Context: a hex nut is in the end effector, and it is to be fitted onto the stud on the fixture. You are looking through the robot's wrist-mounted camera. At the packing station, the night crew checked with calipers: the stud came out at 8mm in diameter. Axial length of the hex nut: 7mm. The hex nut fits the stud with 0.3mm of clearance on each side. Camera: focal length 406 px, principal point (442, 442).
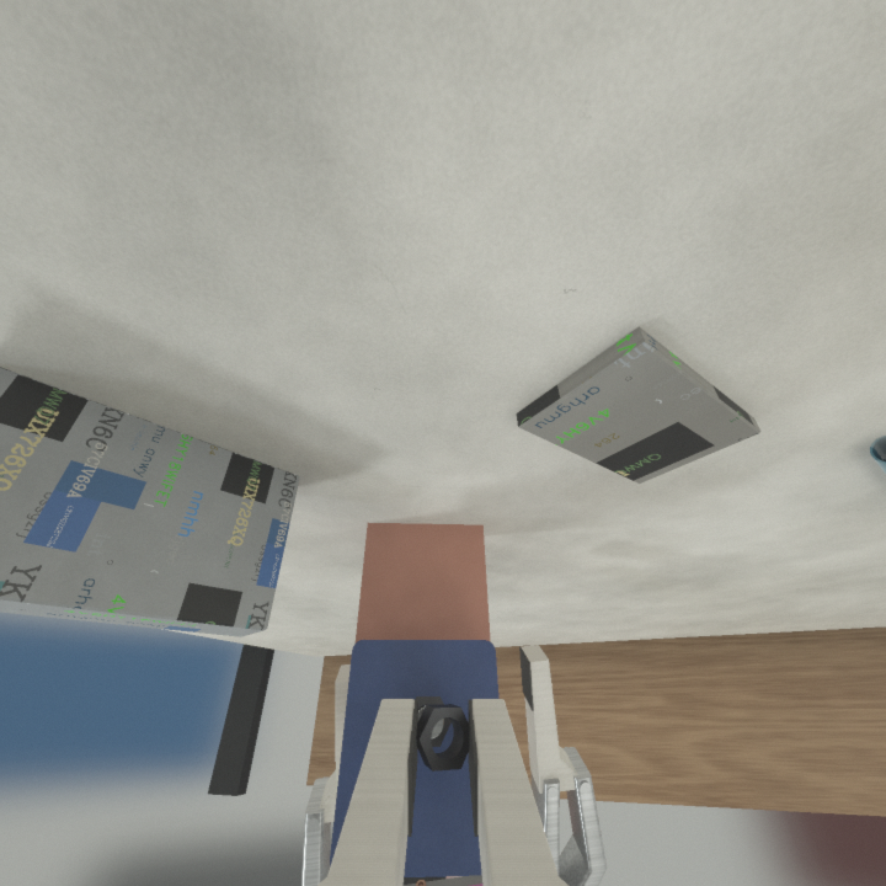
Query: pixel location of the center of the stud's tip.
(429, 721)
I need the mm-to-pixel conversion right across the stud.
3.6
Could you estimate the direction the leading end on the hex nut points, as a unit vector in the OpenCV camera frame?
[-0.35, 0.41, 0.84]
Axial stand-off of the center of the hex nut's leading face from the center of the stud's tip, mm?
Unclear from nearly end-on: about 0 to 13 mm. A look from the side would help.
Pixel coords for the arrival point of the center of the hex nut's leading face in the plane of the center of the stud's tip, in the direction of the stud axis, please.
(437, 732)
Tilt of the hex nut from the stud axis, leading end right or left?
Left
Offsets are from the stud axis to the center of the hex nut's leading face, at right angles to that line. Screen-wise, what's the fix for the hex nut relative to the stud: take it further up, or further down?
Take it further up on the screen.
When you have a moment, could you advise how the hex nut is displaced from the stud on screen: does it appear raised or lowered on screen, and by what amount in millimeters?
Lowered, 2.3 mm
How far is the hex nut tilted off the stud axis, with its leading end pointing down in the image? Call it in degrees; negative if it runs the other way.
-7.1
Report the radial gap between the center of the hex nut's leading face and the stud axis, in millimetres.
3.2 mm
